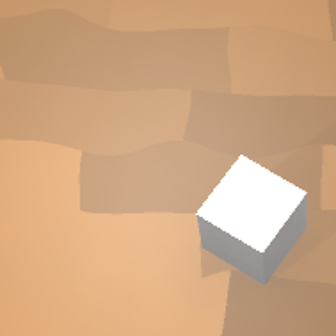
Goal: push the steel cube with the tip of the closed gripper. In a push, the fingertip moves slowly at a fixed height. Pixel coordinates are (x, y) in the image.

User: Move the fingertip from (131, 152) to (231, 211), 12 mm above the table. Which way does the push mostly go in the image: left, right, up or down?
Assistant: right

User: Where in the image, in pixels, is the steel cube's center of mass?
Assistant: (253, 220)

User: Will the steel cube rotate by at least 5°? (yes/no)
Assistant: no
